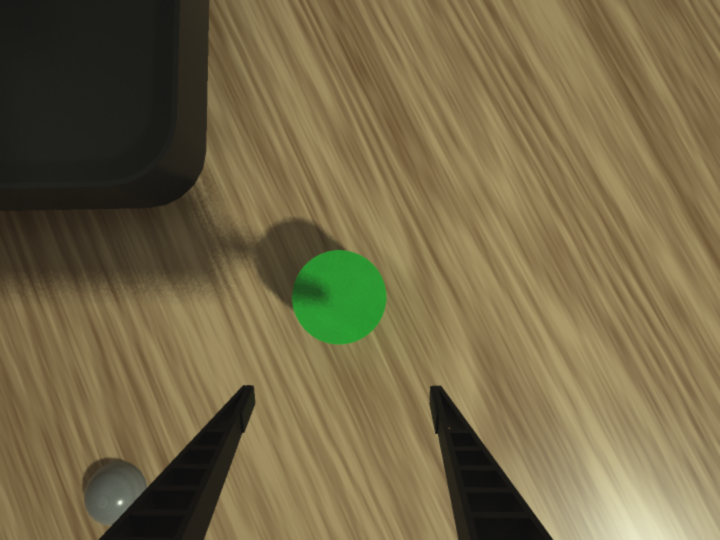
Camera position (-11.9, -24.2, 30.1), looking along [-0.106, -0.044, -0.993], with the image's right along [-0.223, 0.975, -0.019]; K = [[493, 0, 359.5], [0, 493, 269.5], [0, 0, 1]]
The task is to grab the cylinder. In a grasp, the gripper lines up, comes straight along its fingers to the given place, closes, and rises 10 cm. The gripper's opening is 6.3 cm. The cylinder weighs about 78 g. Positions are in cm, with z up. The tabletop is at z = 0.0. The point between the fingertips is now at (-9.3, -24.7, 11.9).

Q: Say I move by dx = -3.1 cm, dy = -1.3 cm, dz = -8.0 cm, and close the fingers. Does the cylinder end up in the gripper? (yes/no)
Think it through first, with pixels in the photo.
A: Open fingertips: (280, 310) and (399, 310)
Their height above the table: 3.9 cm
Way in: clear.
The fingers overlap it by 1.0 cm from their tips.
Width at the pads: 4.7 cm
Once gripped, the pads press on it about 10° from head-on.
Weight: about 78 g
Center of mass: (341, 299)
The pads can hold that.
Answer: yes

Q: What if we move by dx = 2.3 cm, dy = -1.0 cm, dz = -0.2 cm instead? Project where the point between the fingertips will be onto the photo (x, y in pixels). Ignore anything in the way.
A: (299, 452)

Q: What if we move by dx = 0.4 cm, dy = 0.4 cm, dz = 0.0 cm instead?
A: (350, 408)

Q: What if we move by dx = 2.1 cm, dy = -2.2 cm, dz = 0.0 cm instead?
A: (268, 439)

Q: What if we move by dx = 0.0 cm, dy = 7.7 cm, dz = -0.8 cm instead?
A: (545, 439)

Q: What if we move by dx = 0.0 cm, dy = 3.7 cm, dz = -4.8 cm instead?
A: (427, 398)

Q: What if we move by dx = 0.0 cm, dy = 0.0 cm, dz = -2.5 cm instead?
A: (345, 386)

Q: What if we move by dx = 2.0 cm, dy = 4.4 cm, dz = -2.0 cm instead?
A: (440, 463)
